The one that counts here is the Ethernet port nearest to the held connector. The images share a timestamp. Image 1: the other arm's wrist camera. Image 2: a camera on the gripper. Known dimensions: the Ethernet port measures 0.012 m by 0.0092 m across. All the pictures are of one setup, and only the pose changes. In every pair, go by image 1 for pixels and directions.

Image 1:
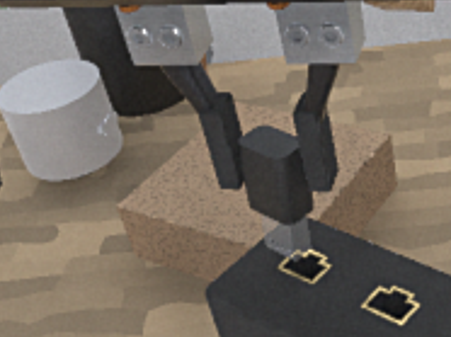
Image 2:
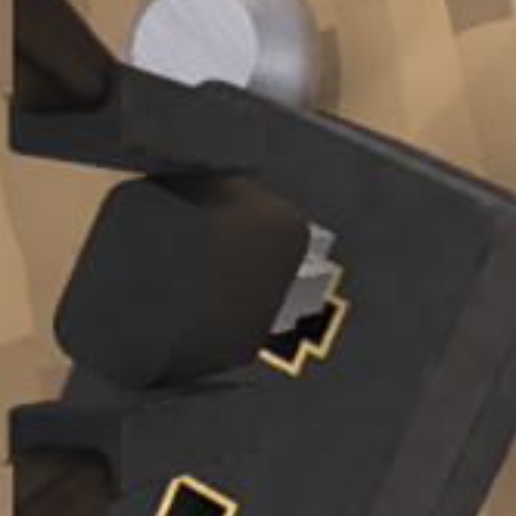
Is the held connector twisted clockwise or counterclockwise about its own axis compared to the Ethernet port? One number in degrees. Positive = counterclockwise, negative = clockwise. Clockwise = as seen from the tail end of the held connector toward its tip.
-2
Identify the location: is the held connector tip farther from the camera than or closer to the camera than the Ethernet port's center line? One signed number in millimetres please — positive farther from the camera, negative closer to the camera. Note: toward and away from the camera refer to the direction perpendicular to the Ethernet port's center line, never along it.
4
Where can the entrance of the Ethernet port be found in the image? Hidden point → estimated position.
(304, 266)

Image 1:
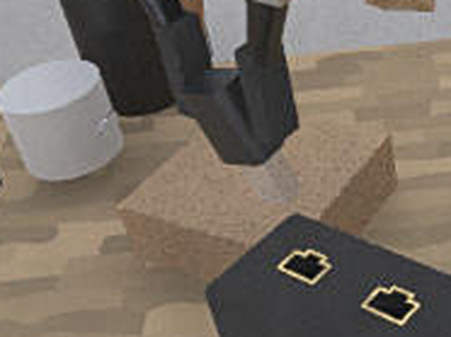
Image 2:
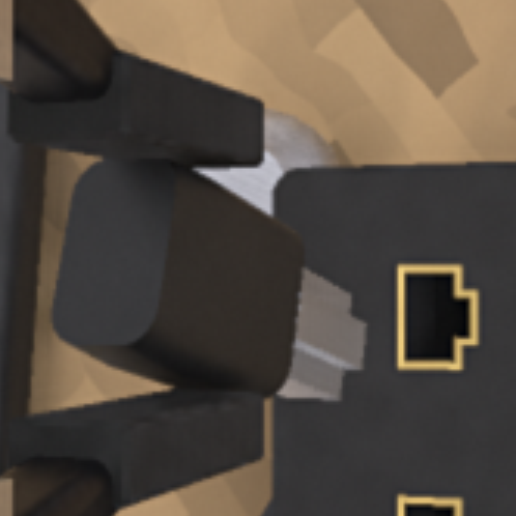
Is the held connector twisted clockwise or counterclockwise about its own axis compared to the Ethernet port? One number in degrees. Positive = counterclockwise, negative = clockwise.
0
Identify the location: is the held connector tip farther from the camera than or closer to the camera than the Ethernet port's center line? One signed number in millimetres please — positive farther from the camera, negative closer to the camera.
-4
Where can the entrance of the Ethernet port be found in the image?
(304, 266)

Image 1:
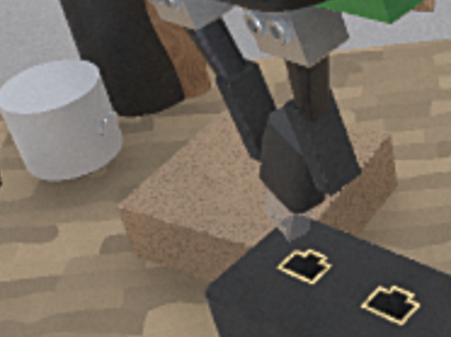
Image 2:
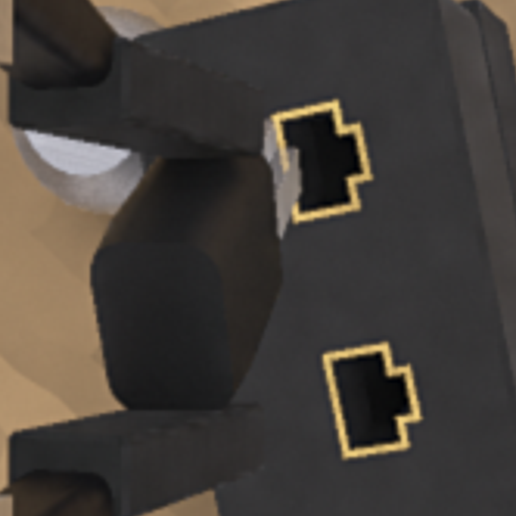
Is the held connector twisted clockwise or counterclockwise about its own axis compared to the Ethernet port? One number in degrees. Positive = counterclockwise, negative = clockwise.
-12
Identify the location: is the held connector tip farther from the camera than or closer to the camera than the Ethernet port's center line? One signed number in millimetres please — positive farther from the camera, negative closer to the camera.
-2
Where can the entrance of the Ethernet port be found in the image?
(304, 266)

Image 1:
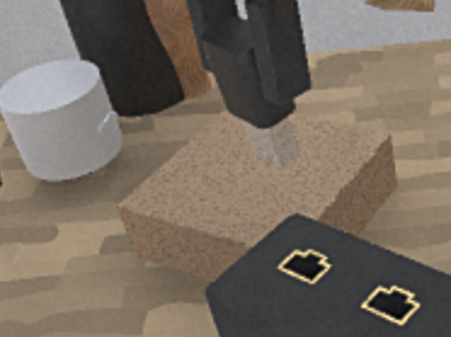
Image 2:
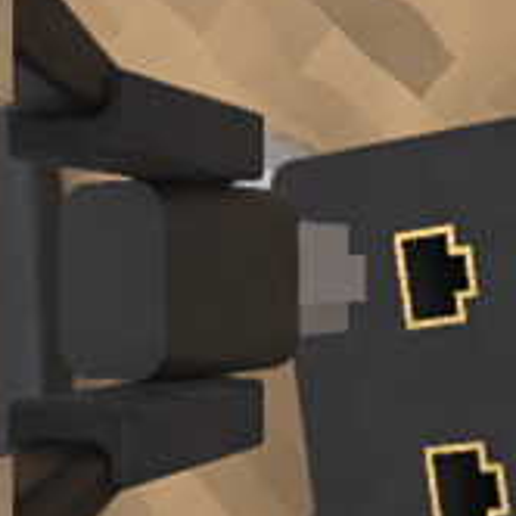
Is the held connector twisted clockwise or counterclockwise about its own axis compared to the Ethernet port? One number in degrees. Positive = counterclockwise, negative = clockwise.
-9
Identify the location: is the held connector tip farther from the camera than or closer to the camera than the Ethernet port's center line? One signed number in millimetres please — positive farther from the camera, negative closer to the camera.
0
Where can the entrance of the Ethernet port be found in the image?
(304, 266)
